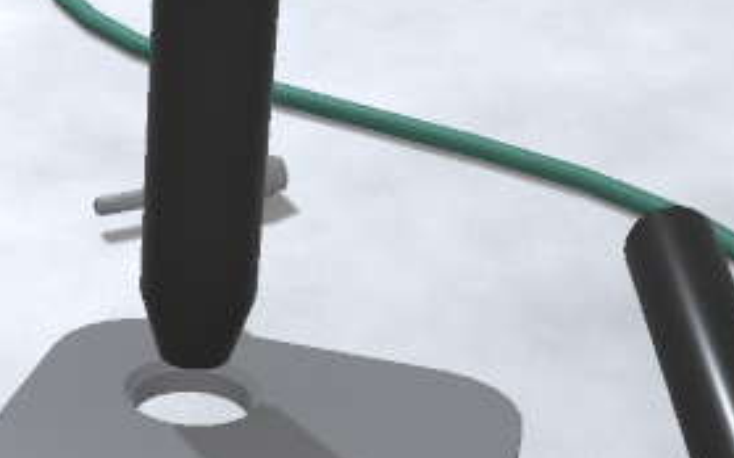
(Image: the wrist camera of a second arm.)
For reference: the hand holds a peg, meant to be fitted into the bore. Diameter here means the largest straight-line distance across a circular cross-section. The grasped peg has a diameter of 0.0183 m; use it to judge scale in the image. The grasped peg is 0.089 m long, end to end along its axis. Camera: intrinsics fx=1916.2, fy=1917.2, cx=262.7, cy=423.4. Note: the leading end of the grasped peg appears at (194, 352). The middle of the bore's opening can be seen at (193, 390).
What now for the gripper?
It's lined up and straight, so push it straight in.
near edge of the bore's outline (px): (191, 419)
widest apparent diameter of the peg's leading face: 73 px
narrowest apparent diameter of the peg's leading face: 34 px
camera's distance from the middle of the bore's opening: 30.8 cm
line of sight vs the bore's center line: 61 deg
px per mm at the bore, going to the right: 6.2
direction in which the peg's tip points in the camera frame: [-0.07, 0.86, 0.50]
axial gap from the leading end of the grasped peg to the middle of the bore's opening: 6.7 mm
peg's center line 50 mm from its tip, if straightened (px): (210, 49)
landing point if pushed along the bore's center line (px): (192, 389)
